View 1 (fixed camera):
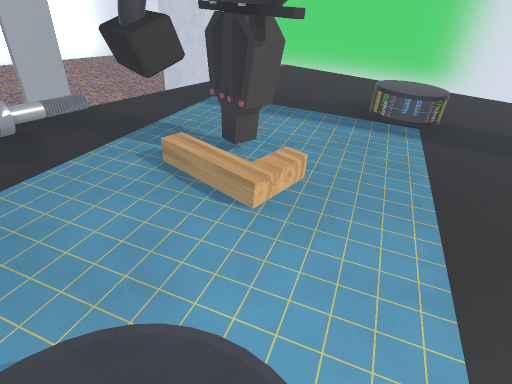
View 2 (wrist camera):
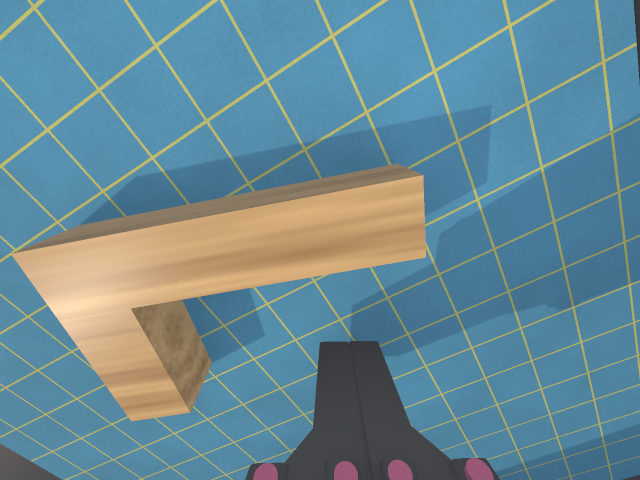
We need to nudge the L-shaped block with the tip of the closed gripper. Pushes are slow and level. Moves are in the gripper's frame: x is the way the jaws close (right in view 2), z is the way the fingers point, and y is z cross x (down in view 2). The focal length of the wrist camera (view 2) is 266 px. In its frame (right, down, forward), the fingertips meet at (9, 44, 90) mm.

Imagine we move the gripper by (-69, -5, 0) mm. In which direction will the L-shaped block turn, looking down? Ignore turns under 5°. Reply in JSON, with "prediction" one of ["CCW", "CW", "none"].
{"prediction": "CW"}
